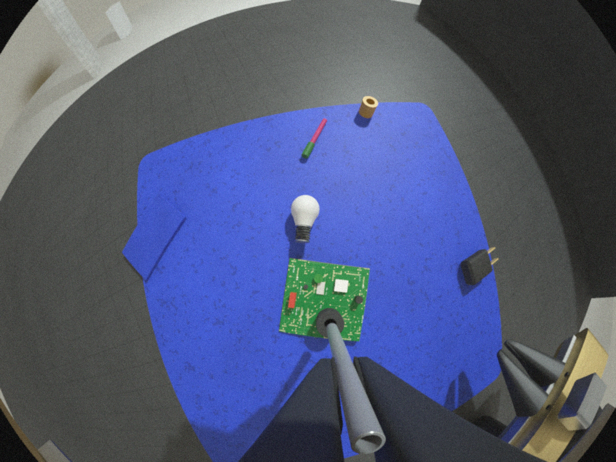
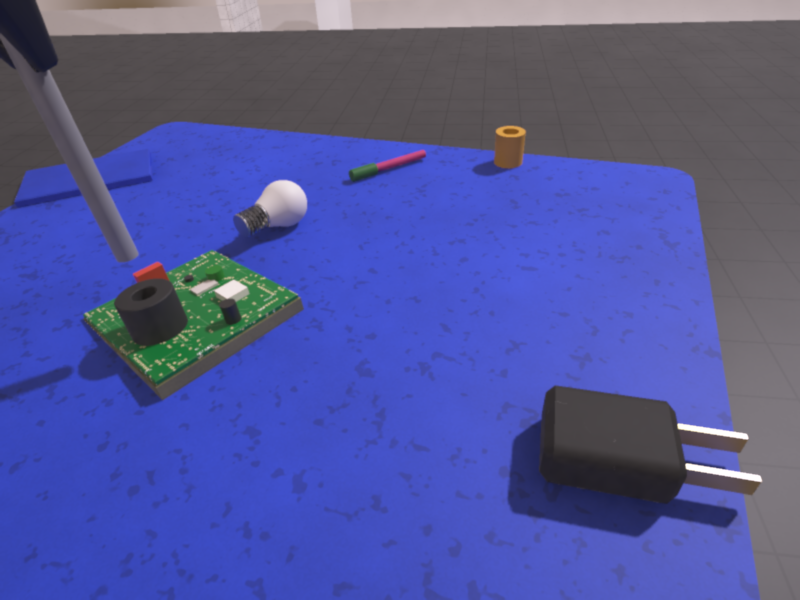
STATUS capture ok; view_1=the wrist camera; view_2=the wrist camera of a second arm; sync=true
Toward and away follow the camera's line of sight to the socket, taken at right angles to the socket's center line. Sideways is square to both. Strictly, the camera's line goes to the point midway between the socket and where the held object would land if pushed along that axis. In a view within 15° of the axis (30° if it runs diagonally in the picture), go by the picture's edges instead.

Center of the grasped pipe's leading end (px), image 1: x=331, y=328
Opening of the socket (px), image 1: x=330, y=324
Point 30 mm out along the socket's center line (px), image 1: x=333, y=335
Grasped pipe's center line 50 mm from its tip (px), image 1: x=340, y=356
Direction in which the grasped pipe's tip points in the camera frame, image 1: [0.03, 0.19, 0.98]
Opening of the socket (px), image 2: x=143, y=293
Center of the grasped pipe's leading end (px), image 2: x=127, y=256
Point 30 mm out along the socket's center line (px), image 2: x=106, y=216
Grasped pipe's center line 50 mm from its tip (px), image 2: x=51, y=105
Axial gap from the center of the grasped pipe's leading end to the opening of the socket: 14.7 mm
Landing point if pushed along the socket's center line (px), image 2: x=144, y=292
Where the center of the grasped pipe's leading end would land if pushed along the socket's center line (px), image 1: x=330, y=323
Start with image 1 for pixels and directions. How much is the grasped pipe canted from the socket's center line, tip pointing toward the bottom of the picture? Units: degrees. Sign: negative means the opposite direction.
-1
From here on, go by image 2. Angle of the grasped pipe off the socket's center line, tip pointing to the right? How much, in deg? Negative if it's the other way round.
1
